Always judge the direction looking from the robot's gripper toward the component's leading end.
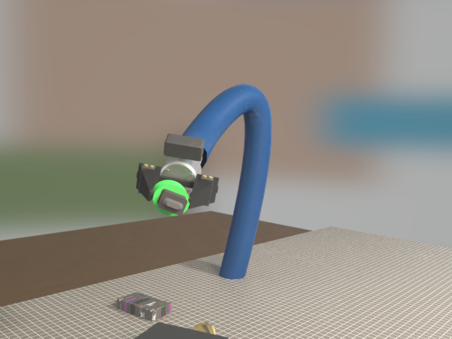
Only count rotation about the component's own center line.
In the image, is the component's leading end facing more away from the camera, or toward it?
toward
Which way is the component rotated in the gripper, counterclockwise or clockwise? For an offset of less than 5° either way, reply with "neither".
counterclockwise
